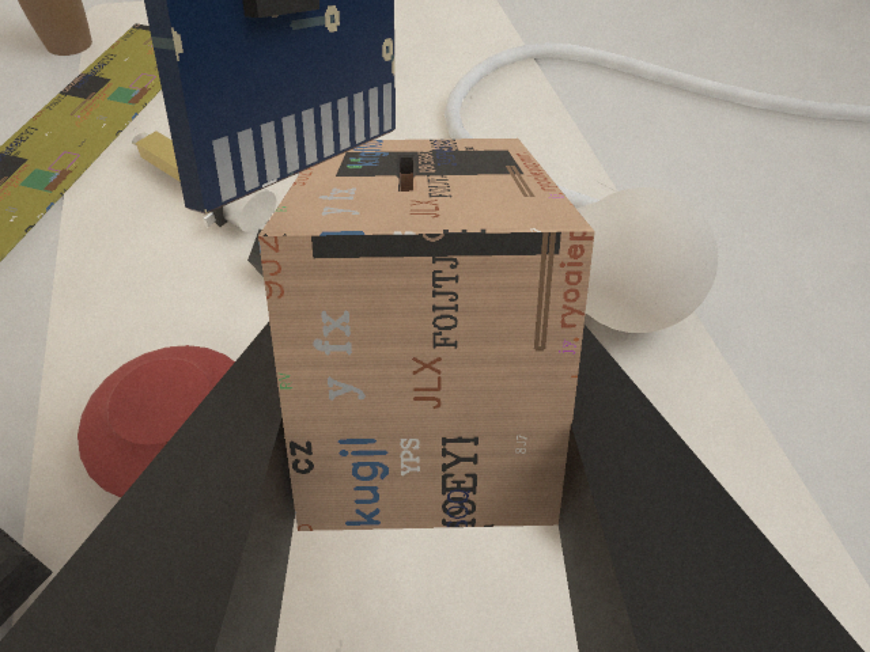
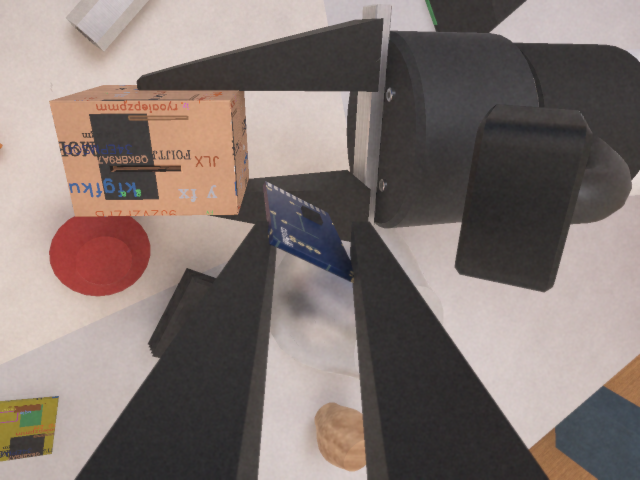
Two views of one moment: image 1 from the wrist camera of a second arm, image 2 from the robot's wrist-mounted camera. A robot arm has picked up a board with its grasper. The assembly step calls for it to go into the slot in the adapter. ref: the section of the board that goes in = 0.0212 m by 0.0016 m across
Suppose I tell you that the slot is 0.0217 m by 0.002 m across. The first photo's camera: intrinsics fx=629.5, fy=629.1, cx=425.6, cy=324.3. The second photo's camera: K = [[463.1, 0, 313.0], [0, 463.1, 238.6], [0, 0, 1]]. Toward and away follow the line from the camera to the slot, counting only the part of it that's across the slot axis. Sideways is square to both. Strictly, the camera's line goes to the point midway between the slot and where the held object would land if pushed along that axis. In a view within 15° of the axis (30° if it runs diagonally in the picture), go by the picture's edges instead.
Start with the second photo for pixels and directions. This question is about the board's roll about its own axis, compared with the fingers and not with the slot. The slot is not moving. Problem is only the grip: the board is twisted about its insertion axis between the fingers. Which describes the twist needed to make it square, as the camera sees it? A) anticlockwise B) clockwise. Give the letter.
A

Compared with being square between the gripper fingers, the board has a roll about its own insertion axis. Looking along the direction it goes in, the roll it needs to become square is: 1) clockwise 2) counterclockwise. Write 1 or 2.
2

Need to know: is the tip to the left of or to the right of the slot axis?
Right

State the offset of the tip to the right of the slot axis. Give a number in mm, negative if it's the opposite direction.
+44

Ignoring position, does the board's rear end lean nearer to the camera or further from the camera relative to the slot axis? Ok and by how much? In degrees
3 deg nearer

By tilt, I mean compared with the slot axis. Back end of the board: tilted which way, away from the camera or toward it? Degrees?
Toward the camera, 3°

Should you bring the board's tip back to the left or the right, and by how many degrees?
The right, 4°

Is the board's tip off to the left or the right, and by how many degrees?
The left, 4°

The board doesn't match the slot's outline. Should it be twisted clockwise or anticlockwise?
anticlockwise
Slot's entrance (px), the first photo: (406, 170)
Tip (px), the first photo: (308, 164)
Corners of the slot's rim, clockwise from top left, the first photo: (400, 155), (412, 155), (413, 190), (397, 190)
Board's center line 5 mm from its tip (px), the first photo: (302, 90)
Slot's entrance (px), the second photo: (145, 169)
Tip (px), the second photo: (296, 199)
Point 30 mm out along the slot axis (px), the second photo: (110, 202)
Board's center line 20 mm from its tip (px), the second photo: (303, 224)
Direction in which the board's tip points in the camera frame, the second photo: [-0.13, -0.39, 0.91]
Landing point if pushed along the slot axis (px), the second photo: (295, 187)
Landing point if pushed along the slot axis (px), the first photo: (321, 308)

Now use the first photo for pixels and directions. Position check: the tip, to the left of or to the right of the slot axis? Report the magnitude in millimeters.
9 mm left

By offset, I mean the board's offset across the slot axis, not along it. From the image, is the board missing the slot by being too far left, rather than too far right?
Yes
